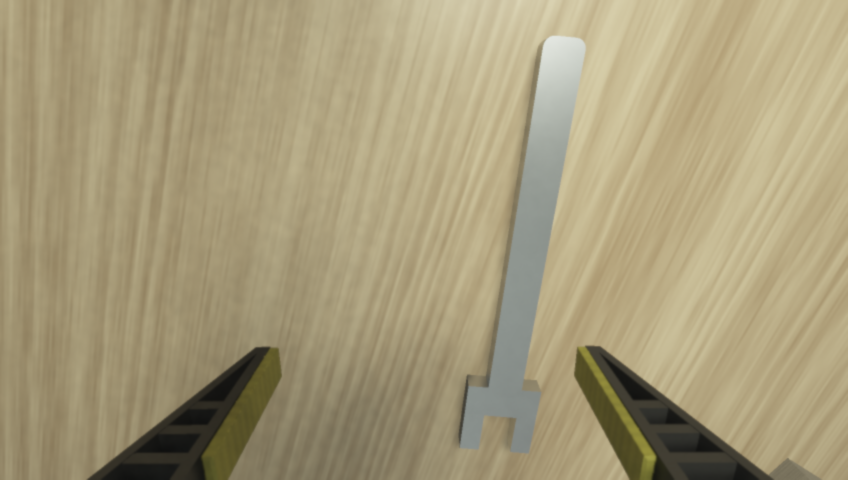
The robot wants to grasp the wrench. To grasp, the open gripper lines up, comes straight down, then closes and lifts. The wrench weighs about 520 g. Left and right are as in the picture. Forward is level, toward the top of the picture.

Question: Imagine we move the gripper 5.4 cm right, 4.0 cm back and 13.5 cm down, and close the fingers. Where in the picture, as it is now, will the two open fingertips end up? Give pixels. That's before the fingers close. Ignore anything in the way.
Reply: [455, 289] and [586, 289]

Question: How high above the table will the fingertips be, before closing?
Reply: 0.7 cm

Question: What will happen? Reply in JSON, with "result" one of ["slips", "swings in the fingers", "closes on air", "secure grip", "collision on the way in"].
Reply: {"result": "secure grip"}

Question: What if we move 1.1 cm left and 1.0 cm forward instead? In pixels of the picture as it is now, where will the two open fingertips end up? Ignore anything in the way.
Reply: [234, 327] and [536, 326]

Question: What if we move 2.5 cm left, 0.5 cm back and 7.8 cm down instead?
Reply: [281, 269] and [456, 268]

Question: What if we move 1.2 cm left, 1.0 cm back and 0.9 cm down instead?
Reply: [251, 372] and [517, 372]

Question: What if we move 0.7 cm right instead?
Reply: [307, 361] and [601, 360]
